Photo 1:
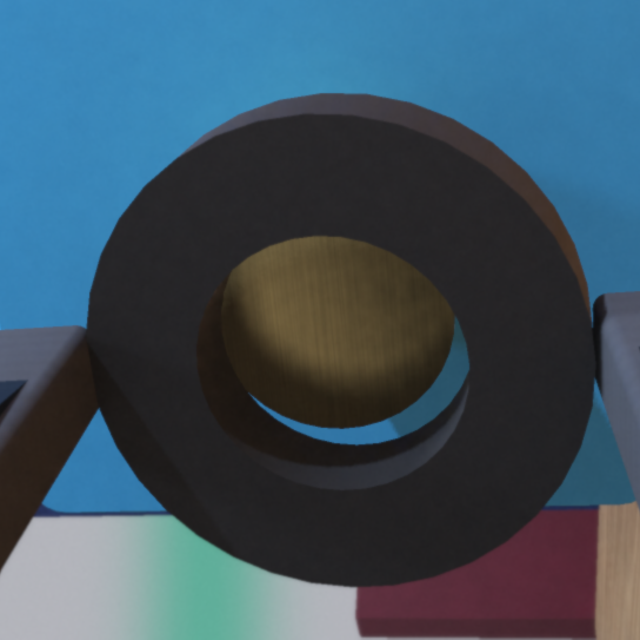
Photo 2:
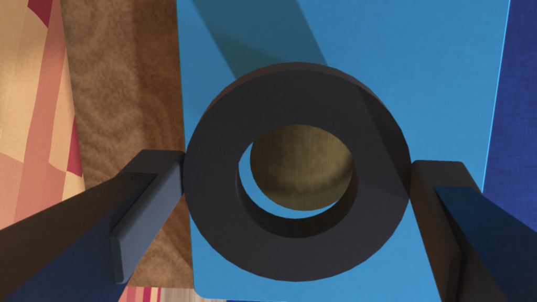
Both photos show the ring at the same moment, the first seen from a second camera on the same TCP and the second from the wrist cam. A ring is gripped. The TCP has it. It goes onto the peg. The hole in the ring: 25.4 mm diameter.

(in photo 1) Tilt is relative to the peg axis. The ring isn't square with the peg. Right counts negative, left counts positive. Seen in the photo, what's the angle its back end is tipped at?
2°

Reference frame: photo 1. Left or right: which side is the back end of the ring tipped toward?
Left

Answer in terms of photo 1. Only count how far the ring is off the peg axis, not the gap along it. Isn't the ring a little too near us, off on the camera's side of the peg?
Yes

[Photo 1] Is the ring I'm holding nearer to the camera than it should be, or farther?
It's nearer than it should be.

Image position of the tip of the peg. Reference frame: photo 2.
x=304, y=161

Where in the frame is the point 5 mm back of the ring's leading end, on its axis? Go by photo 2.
x=296, y=175

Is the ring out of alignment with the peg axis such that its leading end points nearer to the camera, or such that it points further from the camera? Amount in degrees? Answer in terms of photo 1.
1° nearer

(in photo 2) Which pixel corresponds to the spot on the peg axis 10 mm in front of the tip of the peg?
x=303, y=178

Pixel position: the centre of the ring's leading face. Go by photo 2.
x=295, y=167

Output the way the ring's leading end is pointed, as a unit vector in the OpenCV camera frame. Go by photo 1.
[0.21, -0.36, 0.91]

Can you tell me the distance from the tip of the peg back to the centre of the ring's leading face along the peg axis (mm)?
3.4

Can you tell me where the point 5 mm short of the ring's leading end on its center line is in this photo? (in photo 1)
x=337, y=349

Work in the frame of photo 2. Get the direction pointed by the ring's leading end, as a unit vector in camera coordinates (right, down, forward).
[0.02, -0.33, 0.94]

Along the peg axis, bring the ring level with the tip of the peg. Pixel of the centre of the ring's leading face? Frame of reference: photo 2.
x=296, y=161

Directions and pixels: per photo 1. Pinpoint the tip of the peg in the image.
x=331, y=318

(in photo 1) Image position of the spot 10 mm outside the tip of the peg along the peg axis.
x=318, y=357

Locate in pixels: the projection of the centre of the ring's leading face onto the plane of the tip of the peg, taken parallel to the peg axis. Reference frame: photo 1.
x=349, y=317

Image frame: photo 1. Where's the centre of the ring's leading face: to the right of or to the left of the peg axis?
Right

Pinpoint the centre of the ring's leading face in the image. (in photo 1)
x=345, y=329

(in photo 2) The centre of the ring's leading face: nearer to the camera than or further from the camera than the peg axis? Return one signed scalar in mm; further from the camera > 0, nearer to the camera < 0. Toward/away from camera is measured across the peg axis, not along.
0.1
